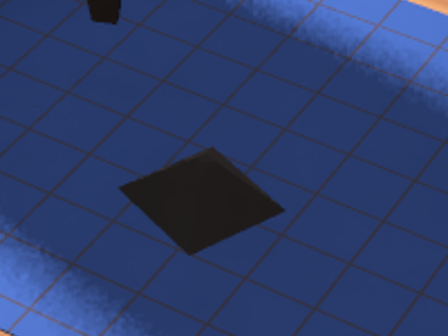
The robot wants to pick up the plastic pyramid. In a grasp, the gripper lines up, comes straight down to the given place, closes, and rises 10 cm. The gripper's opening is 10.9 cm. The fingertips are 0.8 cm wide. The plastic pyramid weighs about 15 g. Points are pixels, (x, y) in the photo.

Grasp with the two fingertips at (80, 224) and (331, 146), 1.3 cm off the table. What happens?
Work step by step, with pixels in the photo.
Way in: clear.
The fingers overlap it by 0.8 cm from their tips.
They meet a corner or a slope.
That's too steep for friction to hold.
Answer: It slips out of the fingers as they lift.
